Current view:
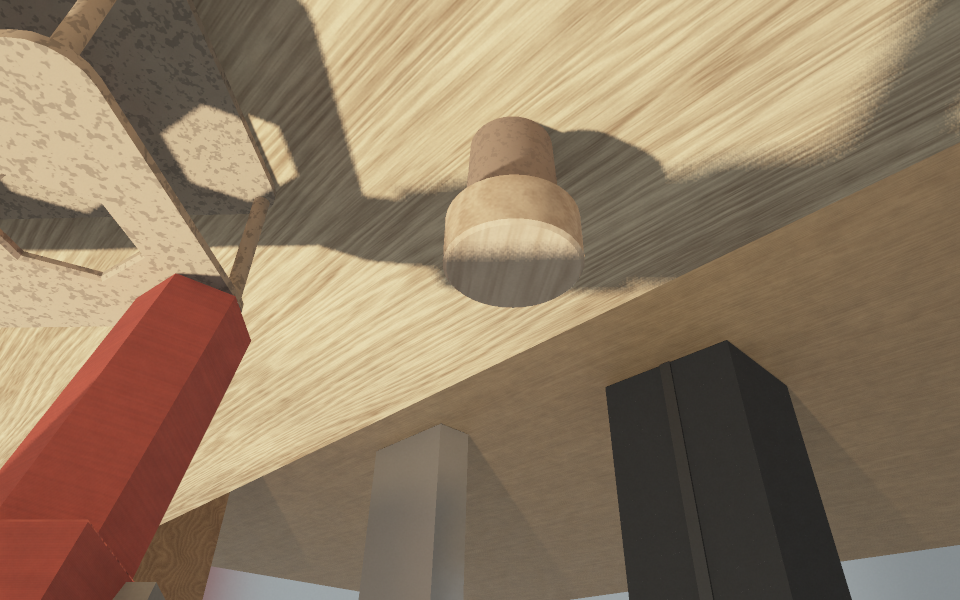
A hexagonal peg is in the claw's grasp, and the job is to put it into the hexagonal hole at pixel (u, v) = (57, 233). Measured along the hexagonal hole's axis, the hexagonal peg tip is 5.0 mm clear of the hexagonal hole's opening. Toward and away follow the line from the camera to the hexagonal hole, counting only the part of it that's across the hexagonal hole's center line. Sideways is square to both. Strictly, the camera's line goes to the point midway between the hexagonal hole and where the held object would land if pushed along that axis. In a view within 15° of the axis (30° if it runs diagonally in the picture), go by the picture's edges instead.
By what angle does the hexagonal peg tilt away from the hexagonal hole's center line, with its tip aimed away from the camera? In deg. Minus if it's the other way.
14
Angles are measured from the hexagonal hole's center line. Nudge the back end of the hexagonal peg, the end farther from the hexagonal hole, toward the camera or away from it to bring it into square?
Away from it
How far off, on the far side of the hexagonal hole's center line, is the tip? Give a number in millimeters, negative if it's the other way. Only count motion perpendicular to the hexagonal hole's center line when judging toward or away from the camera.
10.3
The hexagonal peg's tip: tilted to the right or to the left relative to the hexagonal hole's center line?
Right
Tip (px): [195, 320]
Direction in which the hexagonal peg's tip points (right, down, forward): [0.03, -0.60, 0.80]
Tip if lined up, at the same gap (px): [48, 249]
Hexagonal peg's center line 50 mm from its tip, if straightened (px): [133, 501]
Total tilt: 18°
